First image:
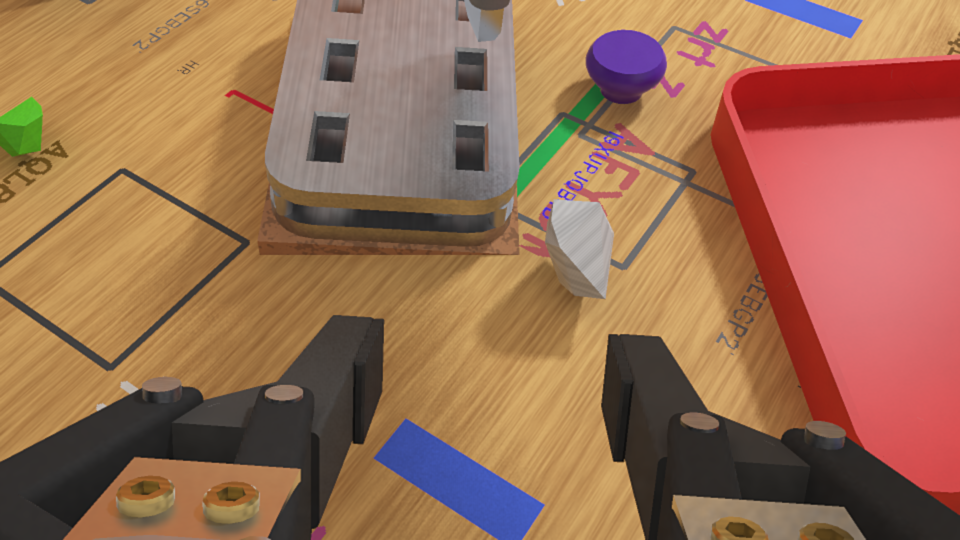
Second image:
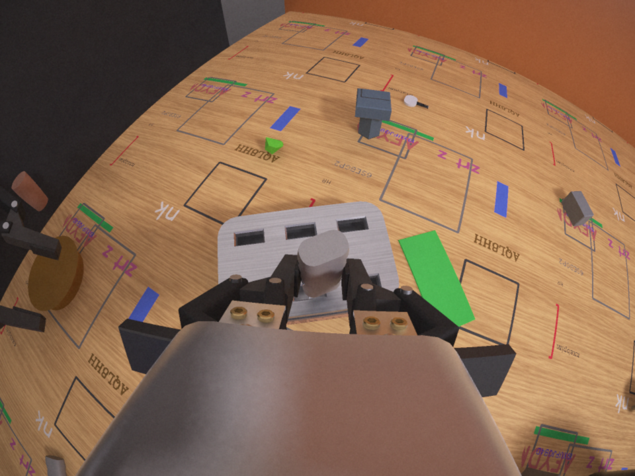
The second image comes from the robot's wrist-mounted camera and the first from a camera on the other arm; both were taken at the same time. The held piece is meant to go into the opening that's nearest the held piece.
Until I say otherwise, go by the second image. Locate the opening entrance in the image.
(308, 291)
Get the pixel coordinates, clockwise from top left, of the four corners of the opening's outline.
(292, 286), (323, 282), (325, 296), (294, 300)
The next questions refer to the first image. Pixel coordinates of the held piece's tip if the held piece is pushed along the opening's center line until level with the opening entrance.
(478, 55)
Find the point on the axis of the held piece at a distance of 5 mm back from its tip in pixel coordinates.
(482, 15)
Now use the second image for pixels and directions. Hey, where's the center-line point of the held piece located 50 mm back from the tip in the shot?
(322, 261)
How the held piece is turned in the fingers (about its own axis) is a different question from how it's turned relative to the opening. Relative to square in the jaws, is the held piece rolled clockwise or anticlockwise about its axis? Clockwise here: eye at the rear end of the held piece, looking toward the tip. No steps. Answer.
anticlockwise
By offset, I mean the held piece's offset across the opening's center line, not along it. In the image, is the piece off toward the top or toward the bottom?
Bottom
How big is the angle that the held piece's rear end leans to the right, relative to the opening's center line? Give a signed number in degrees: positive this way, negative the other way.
0
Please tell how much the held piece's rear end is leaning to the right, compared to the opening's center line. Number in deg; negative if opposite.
0
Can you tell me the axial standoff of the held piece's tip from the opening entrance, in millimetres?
10.7 mm
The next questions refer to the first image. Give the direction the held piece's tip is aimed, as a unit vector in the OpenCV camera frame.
[-0.09, 0.61, 0.78]
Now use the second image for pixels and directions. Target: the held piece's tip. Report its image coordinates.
(320, 289)
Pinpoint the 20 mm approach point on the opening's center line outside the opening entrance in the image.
(308, 283)
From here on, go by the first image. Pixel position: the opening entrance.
(470, 68)
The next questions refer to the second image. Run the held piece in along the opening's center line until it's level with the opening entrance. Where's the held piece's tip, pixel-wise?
(320, 293)
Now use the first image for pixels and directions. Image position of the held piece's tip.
(480, 28)
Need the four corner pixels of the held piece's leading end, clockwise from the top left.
(467, 16), (483, 15), (494, 40), (478, 42)
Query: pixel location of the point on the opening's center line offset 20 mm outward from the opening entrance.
(476, 17)
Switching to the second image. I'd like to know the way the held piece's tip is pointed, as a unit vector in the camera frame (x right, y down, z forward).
[-0.01, 0.41, 0.91]
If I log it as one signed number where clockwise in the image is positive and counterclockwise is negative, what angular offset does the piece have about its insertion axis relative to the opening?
-15°
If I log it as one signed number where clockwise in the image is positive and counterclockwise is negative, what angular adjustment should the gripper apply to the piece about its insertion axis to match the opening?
15°
